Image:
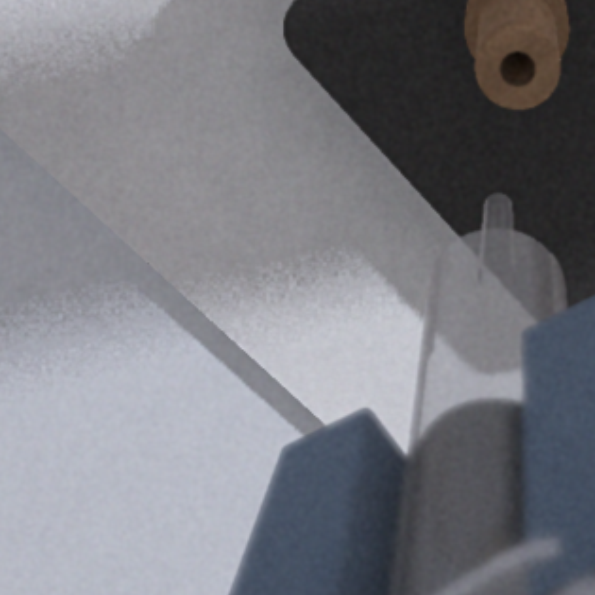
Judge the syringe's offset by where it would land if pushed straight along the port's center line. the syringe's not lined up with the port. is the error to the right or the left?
to the left

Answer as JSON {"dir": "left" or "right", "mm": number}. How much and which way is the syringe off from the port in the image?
{"dir": "left", "mm": 2.4}

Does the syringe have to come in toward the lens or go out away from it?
in

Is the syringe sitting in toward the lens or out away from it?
out

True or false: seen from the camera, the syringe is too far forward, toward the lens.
False
